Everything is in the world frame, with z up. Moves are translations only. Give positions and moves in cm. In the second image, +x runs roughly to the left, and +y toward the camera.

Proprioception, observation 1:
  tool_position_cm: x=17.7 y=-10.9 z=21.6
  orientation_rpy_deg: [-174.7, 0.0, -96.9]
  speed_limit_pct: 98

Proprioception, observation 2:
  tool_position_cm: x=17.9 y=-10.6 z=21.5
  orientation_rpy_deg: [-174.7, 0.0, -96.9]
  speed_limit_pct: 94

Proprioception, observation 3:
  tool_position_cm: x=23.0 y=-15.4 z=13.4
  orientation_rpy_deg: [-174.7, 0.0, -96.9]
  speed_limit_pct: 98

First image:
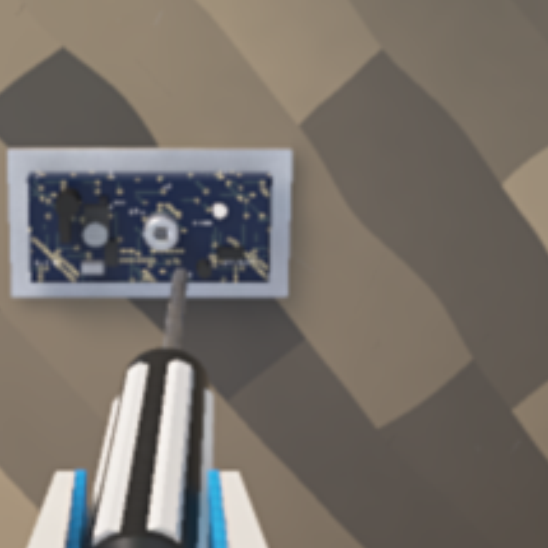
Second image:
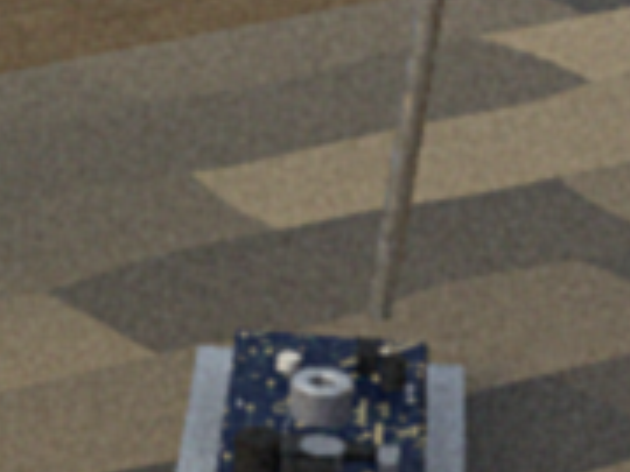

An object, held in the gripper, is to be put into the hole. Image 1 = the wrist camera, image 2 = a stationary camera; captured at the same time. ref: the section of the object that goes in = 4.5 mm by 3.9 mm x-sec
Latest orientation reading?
[-174.7, 0.0, -96.9]
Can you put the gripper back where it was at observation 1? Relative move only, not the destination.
x=-5.3 y=4.5 z=8.2
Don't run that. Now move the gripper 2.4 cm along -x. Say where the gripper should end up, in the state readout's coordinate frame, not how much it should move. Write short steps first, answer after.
Now at x=23.0 y=-15.4 z=13.4
Move by x=-2.4 y=0.0 z=0.0
x: 23.0 - 2.4 = 20.6
y: -15.4 + 0.0 = -15.4
z: 13.4 + 0.0 = 13.4
So: x=20.6 y=-15.4 z=13.4
